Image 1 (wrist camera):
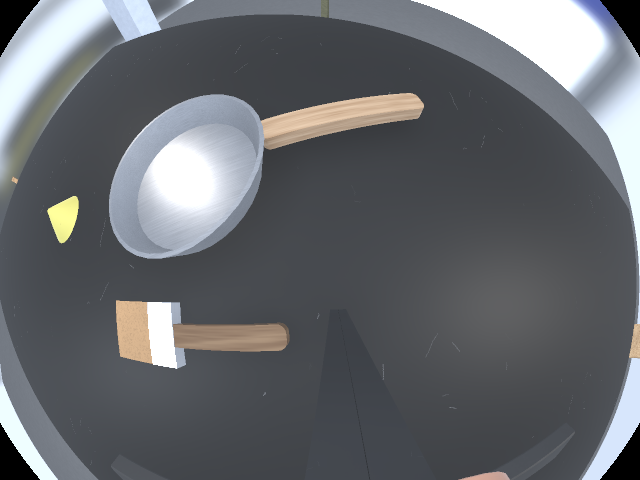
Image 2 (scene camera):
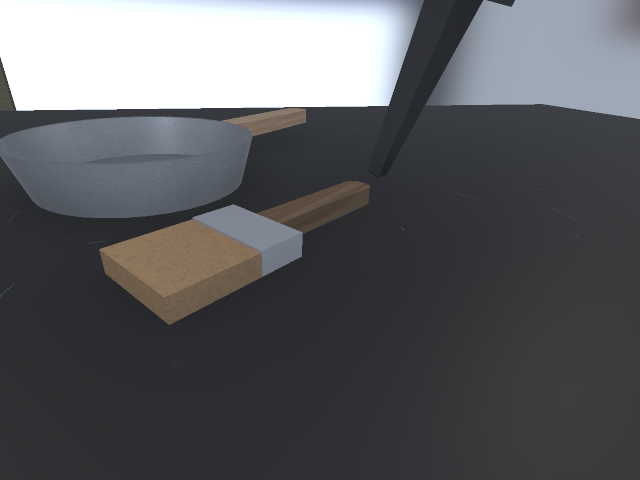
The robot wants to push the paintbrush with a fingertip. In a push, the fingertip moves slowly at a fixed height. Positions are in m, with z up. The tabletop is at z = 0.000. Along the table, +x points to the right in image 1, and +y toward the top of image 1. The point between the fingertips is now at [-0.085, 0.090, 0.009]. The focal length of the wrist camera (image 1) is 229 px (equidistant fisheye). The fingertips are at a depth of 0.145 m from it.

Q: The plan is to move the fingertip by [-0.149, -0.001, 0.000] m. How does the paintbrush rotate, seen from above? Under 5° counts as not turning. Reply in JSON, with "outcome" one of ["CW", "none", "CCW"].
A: {"outcome": "CCW"}

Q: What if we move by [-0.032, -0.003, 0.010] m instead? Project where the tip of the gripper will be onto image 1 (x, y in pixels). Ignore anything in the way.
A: [287, 322]

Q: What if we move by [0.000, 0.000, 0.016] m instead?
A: [339, 318]

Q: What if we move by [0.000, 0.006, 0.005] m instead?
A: [338, 308]

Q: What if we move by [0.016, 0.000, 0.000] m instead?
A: [361, 315]

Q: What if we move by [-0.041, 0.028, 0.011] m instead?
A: [274, 272]

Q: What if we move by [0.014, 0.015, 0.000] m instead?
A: [358, 293]
